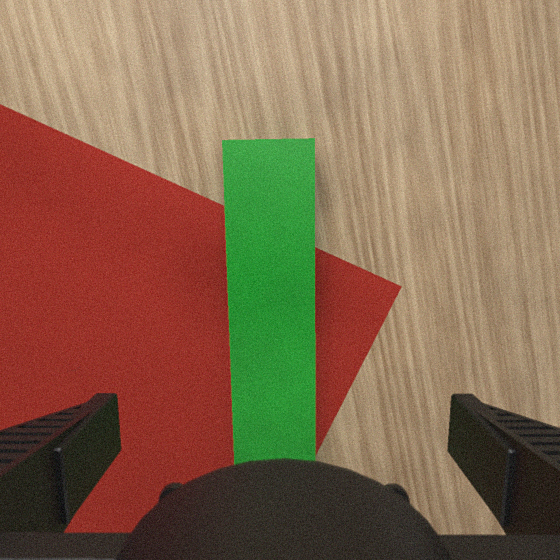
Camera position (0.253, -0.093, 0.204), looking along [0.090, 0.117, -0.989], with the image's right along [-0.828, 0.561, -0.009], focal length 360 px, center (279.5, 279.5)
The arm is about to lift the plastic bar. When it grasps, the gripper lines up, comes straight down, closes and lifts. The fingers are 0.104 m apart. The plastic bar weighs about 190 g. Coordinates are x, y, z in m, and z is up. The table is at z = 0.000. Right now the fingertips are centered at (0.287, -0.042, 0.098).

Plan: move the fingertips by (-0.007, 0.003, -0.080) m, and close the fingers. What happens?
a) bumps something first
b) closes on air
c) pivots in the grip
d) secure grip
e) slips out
d

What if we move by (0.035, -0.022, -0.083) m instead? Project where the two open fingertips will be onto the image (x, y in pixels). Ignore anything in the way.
(113, 343) and (302, 343)

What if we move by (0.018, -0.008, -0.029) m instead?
(105, 390) and (366, 391)
